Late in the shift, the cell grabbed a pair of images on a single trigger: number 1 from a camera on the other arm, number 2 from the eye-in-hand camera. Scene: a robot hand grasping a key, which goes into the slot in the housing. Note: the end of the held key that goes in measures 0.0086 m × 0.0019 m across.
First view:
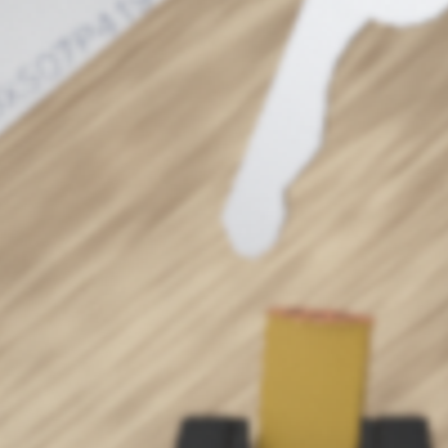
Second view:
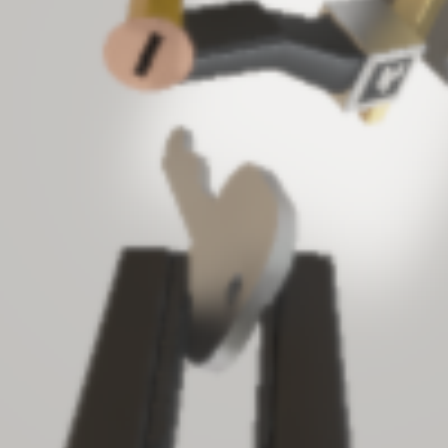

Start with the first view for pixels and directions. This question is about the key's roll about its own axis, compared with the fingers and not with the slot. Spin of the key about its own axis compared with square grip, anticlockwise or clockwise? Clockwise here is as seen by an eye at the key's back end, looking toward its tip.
Clockwise

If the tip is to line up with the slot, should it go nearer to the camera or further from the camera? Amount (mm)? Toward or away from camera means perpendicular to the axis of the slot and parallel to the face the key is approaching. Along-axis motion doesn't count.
Further, 6.6 mm

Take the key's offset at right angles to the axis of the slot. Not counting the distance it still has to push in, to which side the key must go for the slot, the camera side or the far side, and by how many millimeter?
To the far side, 6.6 mm.

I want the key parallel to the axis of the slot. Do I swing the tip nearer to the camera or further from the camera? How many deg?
Nearer, 10°

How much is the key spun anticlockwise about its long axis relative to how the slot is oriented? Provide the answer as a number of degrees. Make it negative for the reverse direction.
-6

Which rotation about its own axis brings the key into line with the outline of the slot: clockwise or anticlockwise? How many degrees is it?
Anticlockwise, 6°

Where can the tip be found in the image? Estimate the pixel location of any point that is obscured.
(246, 254)

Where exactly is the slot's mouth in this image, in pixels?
(321, 315)

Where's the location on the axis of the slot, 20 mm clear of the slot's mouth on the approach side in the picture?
(334, 159)

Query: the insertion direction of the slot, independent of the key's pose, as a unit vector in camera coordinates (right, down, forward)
[-0.09, 0.99, 0.08]

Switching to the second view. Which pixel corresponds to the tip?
(174, 136)

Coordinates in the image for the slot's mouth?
(148, 55)

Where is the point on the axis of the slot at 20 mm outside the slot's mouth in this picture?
(138, 128)

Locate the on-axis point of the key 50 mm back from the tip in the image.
(242, 287)

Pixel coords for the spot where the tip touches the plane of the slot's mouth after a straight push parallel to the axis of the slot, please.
(176, 110)

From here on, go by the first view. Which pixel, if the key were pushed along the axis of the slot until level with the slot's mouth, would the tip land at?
(241, 314)

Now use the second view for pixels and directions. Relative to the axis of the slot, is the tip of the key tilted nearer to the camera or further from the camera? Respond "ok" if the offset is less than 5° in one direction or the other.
Further

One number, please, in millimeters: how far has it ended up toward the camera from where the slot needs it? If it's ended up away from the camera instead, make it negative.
-10.4 mm

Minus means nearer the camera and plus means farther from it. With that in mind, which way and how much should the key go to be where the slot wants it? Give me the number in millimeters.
-10.4 mm
